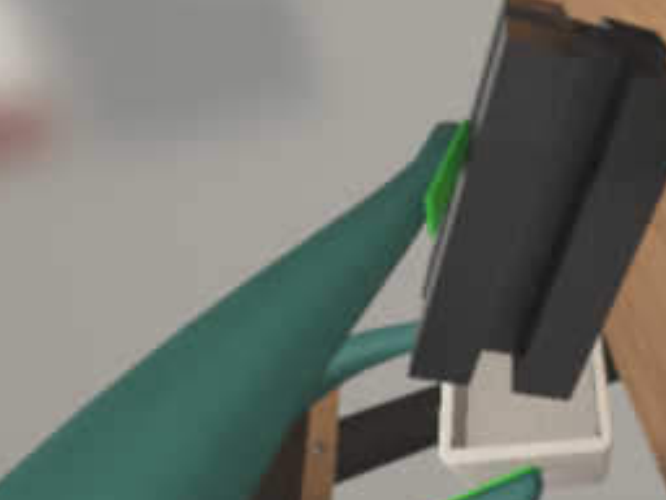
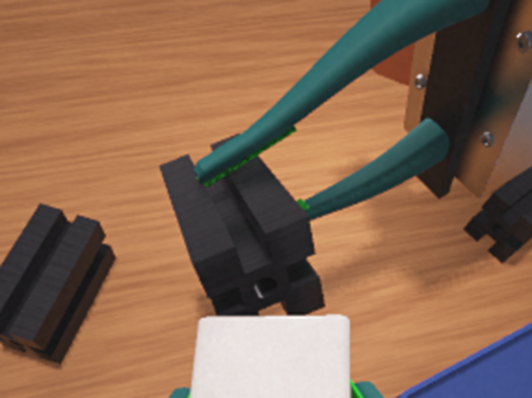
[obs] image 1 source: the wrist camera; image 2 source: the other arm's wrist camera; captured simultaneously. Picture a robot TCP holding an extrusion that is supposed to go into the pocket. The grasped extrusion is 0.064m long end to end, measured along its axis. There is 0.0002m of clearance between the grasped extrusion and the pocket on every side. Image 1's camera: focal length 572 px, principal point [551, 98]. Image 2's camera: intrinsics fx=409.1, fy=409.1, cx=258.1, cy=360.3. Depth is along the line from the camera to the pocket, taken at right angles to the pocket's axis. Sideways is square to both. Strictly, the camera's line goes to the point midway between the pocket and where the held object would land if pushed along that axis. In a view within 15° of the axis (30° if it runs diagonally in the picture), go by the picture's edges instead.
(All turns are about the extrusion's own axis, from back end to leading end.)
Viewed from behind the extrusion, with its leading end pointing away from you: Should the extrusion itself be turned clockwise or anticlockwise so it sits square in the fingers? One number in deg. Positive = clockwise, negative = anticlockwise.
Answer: 5
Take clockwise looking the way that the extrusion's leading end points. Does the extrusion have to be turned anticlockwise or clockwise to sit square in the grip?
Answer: clockwise
